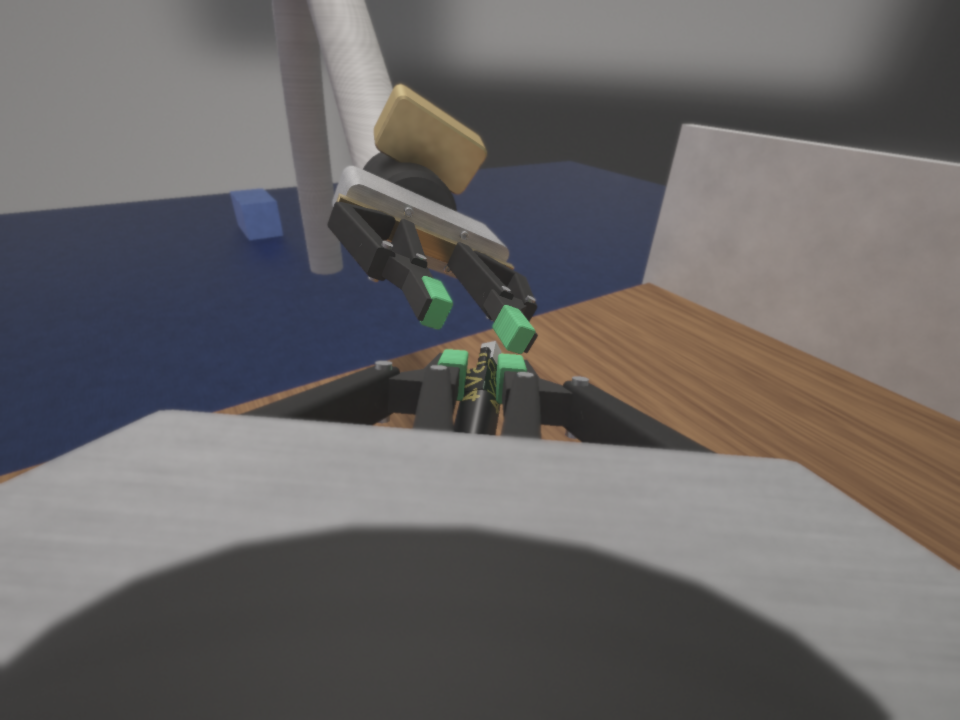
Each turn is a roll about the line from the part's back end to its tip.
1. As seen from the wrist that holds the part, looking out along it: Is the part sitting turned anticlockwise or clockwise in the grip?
anticlockwise

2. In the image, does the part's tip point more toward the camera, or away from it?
away

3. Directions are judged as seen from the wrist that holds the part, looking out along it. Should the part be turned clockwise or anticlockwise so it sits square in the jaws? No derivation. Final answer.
clockwise

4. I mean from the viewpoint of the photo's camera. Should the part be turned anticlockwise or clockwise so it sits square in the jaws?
clockwise
